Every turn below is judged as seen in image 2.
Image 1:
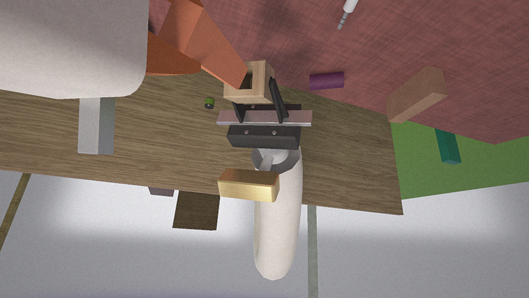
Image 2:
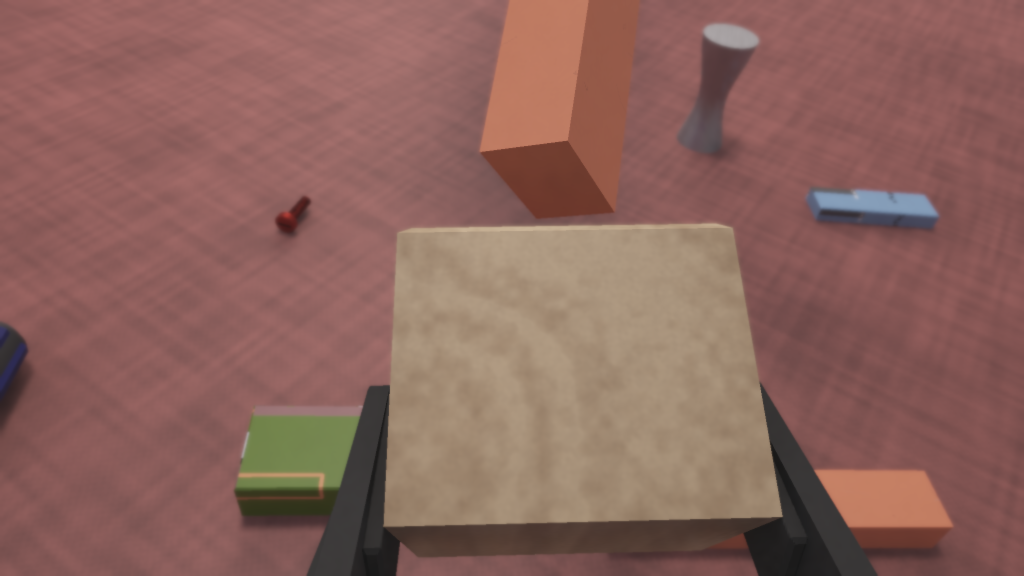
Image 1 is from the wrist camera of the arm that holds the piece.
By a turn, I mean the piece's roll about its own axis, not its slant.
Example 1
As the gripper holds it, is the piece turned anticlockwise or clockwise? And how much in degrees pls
25° anticlockwise
